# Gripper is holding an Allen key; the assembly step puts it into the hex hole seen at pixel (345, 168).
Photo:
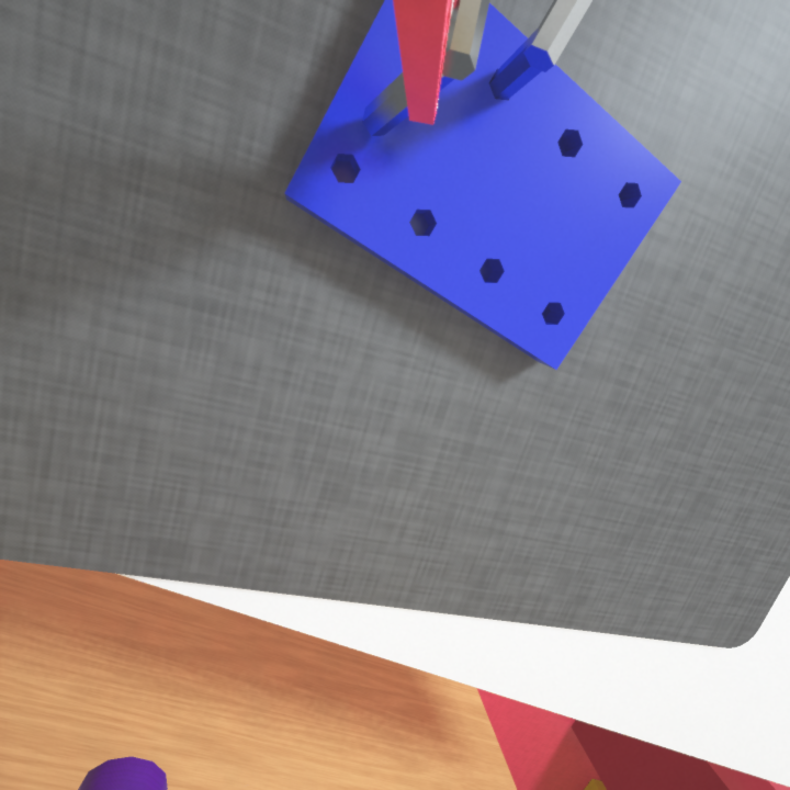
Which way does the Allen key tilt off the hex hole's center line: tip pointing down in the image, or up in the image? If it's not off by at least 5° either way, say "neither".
down

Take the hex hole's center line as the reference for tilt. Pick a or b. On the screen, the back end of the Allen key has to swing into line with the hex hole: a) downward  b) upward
a

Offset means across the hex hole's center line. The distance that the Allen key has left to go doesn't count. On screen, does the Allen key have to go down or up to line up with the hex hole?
Down

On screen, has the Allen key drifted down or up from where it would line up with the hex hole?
Up

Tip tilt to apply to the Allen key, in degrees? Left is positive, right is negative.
-23°

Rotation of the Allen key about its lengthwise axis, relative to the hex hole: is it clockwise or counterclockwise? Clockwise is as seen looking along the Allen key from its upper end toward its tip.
counterclockwise

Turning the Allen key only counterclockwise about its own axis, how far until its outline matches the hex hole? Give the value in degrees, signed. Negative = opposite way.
-13

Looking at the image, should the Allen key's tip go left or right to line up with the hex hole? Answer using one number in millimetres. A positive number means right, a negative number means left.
-8.6
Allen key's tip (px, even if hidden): (373, 122)
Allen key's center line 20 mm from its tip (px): (411, 89)
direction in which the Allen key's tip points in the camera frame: [-0.55, -0.07, 0.83]
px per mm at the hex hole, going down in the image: 3.5

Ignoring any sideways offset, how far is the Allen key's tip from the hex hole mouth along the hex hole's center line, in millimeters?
Unclear when looking along the axis: roughly 0 to 7 mm. A side view would help.
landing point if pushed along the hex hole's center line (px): (371, 126)
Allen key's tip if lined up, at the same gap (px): (346, 165)
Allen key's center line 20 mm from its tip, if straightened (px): (384, 99)
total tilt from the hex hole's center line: 25°
